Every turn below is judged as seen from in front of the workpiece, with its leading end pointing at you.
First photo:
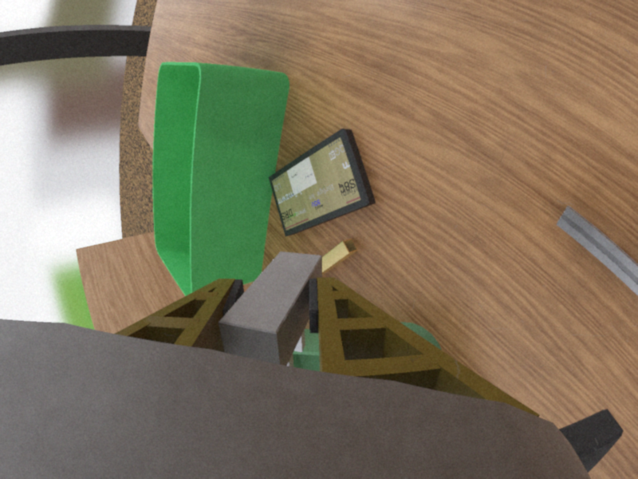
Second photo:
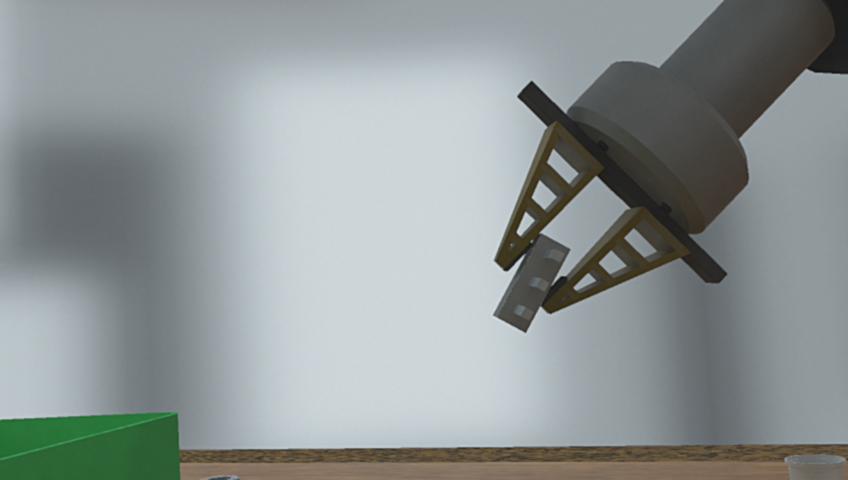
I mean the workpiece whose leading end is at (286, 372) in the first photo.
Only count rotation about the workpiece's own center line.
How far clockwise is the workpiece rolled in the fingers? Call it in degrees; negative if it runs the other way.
-16
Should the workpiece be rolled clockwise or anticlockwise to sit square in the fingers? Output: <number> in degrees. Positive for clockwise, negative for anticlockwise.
+16
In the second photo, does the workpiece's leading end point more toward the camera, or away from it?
toward
